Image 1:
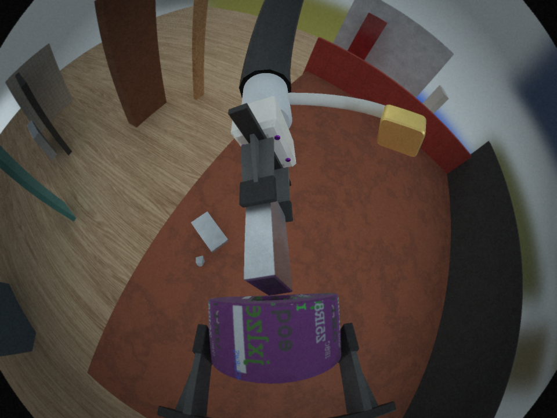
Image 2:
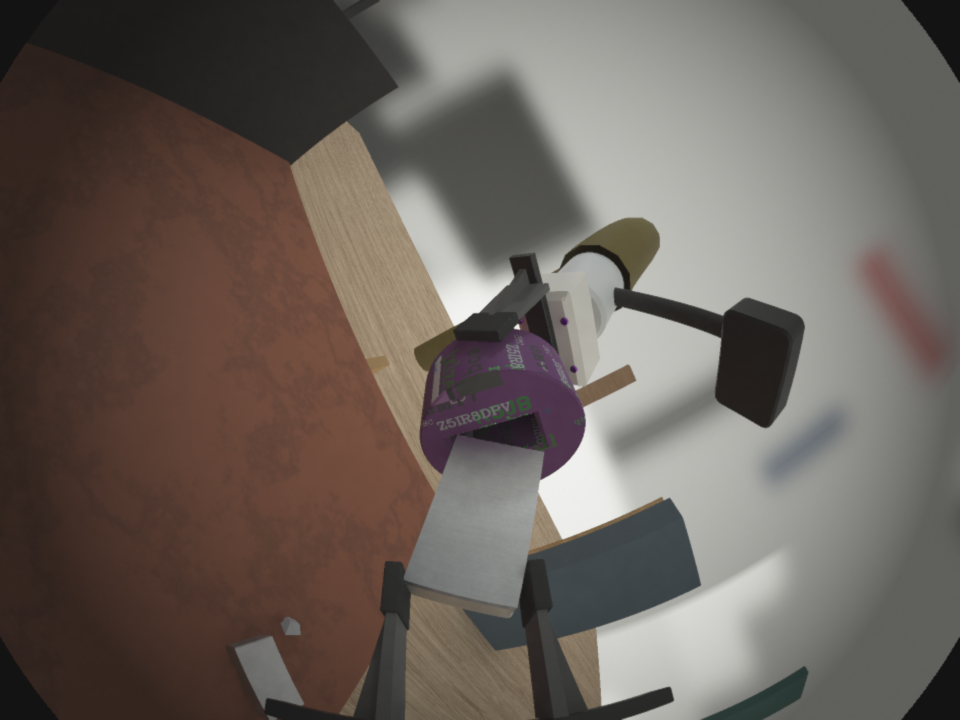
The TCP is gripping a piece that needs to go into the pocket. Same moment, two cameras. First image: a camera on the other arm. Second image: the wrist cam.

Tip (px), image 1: [271, 287]
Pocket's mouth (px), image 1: [272, 297]
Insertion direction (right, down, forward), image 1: [0.05, 0.93, -0.37]
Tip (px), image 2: [499, 454]
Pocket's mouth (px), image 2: [497, 443]
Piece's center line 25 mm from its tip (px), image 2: [486, 502]
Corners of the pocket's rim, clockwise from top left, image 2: [448, 440], [534, 415], [544, 445], [464, 467]
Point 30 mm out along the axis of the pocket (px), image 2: [504, 496]
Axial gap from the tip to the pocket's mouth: 6.6 mm
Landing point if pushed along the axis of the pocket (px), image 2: [497, 444]
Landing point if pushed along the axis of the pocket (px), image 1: [271, 297]

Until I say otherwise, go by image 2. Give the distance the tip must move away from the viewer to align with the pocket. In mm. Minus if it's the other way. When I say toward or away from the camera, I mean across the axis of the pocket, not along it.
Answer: -0.6

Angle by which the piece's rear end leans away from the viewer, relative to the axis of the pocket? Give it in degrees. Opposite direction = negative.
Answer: 4

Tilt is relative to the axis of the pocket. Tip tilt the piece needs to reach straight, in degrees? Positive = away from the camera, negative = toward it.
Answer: +4°

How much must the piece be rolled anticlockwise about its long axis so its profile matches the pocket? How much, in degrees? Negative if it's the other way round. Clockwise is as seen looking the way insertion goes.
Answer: 21

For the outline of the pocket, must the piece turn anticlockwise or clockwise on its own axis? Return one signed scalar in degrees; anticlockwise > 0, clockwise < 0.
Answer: 21

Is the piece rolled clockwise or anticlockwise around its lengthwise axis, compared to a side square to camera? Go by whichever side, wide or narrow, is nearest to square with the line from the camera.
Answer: Anticlockwise

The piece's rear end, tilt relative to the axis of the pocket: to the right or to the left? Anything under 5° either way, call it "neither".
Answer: Left

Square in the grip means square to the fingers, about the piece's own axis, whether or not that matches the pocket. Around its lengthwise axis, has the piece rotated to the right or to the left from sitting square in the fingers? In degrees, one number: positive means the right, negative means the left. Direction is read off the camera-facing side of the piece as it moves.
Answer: -1
